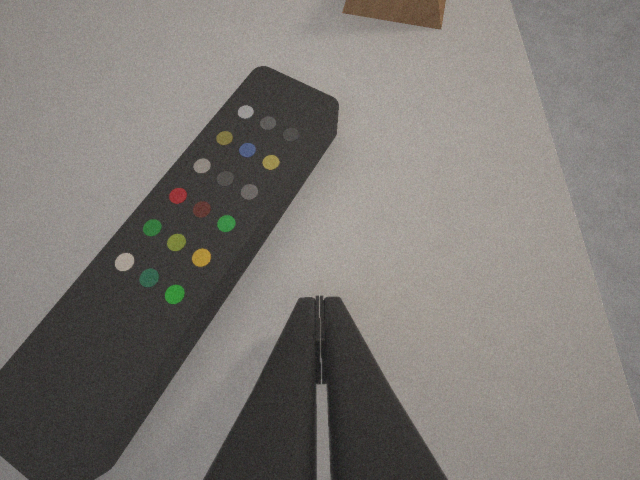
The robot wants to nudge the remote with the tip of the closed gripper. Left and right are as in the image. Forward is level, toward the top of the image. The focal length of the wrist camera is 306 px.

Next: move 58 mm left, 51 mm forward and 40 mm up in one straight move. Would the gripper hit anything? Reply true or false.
false

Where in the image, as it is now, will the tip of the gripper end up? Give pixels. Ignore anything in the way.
[139, 138]
